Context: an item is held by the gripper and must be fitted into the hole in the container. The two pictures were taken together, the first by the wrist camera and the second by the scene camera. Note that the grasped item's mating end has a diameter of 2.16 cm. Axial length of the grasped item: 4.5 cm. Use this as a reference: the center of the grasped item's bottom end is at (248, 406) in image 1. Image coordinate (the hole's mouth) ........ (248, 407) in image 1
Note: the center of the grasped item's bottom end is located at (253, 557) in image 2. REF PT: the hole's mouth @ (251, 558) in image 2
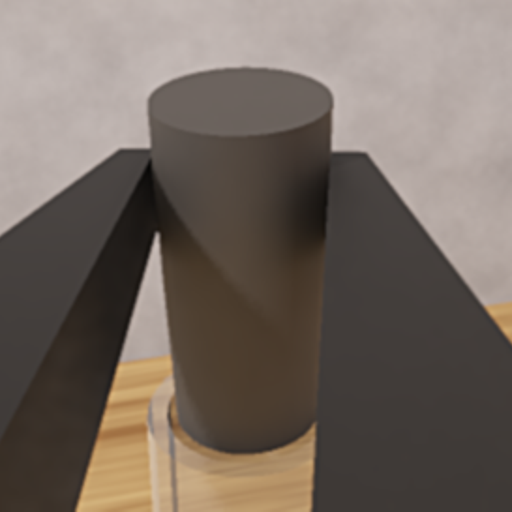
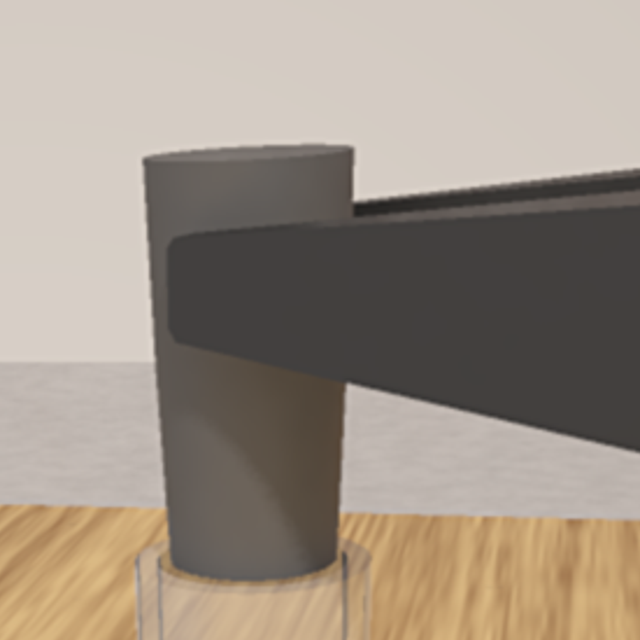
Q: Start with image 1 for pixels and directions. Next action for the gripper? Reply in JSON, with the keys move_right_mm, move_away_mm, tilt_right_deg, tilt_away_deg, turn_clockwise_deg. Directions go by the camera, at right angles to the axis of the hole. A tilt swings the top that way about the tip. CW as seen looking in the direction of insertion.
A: {"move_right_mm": 0.0, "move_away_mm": 0.2, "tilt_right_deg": 0, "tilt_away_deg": 0, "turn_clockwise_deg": 0}
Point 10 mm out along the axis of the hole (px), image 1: (247, 345)
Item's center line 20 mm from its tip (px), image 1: (245, 279)
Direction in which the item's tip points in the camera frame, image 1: [0.00, 0.94, 0.34]
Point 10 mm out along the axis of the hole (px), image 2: (251, 474)
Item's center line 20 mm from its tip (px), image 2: (250, 386)
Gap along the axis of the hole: 0.2 mm
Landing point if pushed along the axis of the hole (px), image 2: (253, 558)
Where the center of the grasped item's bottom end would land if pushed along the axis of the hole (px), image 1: (248, 408)
